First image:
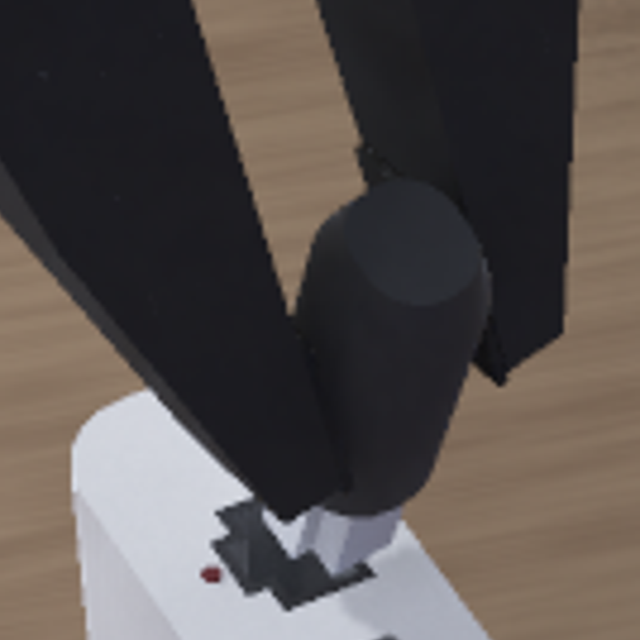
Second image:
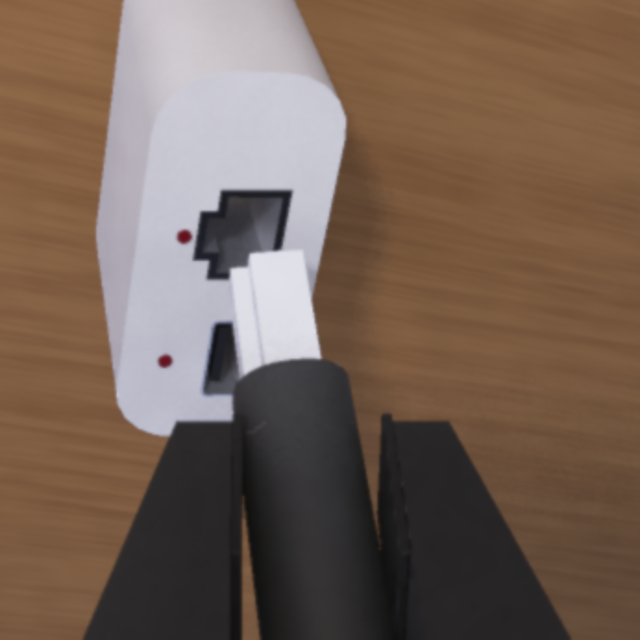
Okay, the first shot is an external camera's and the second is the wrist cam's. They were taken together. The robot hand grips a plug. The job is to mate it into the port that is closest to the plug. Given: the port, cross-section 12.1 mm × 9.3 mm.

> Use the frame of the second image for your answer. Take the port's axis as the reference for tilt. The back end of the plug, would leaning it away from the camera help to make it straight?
No

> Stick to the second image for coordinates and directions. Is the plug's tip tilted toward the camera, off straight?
Yes.

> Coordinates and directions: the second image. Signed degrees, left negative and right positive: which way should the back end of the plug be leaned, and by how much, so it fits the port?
+7°

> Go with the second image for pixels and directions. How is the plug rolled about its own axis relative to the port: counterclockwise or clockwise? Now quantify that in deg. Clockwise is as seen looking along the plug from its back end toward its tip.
Counterclockwise, 8°

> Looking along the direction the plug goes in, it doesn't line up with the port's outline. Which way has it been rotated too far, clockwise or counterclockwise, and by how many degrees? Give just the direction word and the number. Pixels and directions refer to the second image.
counterclockwise 8

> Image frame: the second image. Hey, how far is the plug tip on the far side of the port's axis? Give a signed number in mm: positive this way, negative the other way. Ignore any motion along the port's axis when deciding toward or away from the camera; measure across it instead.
2.8

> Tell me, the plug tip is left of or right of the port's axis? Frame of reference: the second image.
Right

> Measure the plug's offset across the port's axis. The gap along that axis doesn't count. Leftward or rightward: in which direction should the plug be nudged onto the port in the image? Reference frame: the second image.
Leftward
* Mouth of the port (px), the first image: [294, 544]
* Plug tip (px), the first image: [326, 511]
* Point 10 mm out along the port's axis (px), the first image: [290, 468]
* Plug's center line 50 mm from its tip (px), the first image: [408, 254]
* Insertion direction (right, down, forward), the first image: [-0.06, 0.61, 0.79]
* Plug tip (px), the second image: [272, 273]
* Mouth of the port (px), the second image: [249, 235]
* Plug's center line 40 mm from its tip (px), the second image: [323, 610]
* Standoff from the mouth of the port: 5.0 mm
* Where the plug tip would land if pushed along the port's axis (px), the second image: [264, 248]
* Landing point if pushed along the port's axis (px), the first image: [328, 549]

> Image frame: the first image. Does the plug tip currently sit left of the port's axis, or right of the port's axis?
Right

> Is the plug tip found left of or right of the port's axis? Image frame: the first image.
Right
